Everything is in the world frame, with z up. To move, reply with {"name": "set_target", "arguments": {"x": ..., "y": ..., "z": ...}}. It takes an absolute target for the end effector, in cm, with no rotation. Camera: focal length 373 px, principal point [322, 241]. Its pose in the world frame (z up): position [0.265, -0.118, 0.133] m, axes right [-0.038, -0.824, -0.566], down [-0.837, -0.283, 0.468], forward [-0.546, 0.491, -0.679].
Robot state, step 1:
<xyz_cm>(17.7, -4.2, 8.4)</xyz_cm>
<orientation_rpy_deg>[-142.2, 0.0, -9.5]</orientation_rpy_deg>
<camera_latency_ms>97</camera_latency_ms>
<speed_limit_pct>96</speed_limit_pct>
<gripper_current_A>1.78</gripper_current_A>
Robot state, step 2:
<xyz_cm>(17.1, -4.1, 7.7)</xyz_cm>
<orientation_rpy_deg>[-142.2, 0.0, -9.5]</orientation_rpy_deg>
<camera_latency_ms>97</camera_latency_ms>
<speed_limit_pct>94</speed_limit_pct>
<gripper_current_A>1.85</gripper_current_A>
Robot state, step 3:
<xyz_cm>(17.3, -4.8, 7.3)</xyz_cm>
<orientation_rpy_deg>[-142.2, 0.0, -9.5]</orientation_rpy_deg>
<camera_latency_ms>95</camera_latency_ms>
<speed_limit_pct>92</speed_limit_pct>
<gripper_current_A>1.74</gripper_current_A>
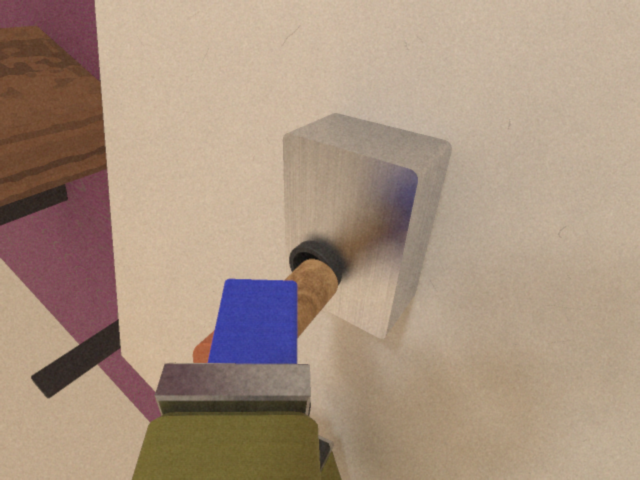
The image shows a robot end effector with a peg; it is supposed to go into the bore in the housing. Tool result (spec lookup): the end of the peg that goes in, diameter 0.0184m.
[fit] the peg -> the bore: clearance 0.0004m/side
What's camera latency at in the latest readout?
95 ms

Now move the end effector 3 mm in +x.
{"name": "set_target", "arguments": {"x": 17.6, "y": -4.8, "z": 7.3}}

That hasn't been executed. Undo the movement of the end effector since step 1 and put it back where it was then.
{"name": "set_target", "arguments": {"x": 17.7, "y": -4.2, "z": 8.4}}
